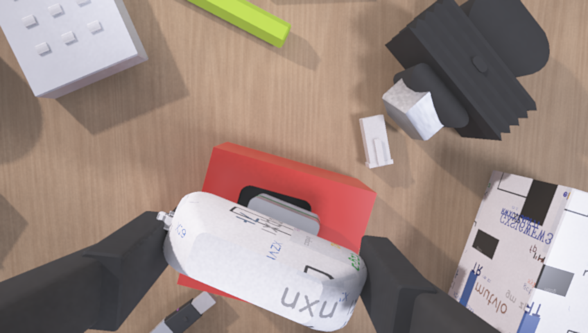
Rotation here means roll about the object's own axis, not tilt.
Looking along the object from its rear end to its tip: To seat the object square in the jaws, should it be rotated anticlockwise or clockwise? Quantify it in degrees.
Anticlockwise, 14°
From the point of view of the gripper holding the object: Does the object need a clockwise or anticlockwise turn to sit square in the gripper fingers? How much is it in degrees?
Anticlockwise, 14°
